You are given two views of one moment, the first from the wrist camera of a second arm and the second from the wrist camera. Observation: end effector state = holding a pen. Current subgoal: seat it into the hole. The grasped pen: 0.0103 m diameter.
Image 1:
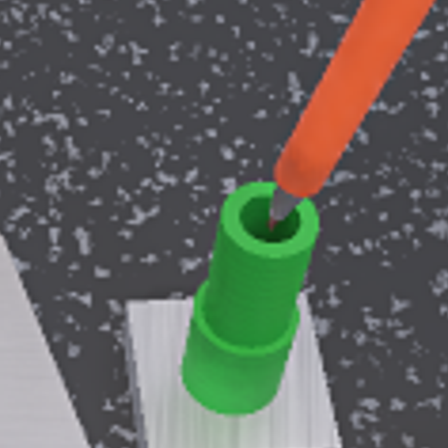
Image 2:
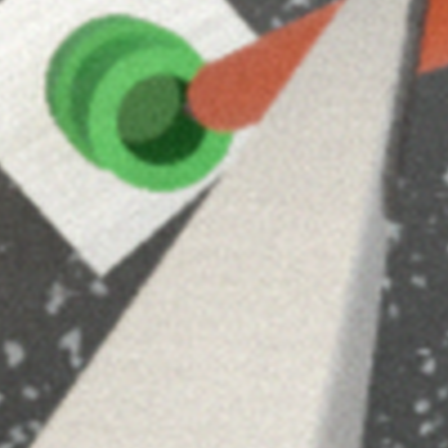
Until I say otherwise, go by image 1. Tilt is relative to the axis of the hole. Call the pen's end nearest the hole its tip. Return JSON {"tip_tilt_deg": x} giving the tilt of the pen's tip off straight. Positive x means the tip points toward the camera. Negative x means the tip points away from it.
{"tip_tilt_deg": -8}

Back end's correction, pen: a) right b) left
b

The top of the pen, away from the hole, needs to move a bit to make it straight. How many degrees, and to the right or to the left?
8° to the left

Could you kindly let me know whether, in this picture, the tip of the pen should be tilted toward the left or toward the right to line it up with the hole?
The tip should be tilted toward the right.

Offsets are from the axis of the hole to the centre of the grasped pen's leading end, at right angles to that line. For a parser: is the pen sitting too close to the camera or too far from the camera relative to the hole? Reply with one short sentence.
It is too close to the camera.

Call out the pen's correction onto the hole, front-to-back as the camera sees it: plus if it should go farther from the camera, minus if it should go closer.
+3.6 mm

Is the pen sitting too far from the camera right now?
No
